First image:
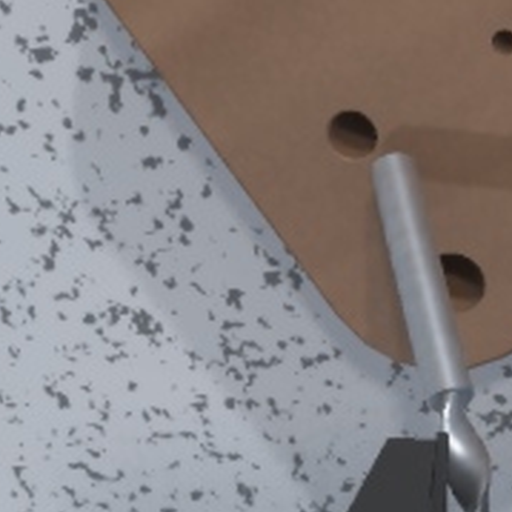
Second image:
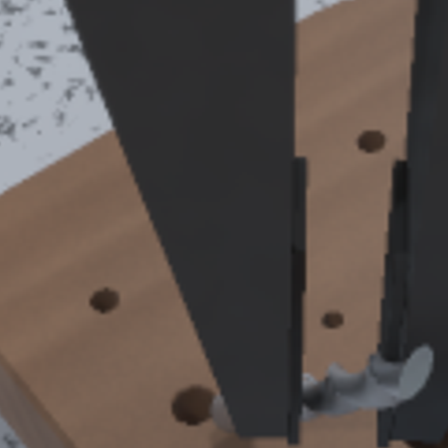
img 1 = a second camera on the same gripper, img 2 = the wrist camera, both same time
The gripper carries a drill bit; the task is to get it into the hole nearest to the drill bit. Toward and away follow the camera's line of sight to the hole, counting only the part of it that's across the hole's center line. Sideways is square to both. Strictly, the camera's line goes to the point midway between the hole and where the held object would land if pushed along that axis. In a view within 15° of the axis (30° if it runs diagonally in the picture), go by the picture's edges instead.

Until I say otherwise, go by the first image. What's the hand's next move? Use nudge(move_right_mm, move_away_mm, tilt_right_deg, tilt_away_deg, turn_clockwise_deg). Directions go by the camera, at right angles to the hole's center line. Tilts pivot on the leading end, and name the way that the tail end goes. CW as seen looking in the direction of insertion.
nudge(-4.0, 0.0, -33, -22, 0)
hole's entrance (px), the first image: (352, 136)
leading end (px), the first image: (391, 164)
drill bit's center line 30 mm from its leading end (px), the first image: (470, 478)
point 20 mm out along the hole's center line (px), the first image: (299, 235)
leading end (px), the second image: (231, 411)
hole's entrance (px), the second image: (194, 405)
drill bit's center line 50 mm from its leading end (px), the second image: (408, 374)
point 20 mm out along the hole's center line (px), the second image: (159, 263)
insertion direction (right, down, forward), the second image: [0.09, 0.48, 0.87]
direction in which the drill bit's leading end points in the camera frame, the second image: [-0.28, -0.07, 0.96]
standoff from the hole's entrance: 1.1 mm
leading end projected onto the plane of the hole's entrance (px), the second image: (232, 418)
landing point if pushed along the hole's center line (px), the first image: (394, 159)

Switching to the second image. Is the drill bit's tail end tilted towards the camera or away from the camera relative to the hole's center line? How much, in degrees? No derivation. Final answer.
towards, 36.8 deg

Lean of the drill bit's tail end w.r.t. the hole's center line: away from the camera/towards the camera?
towards
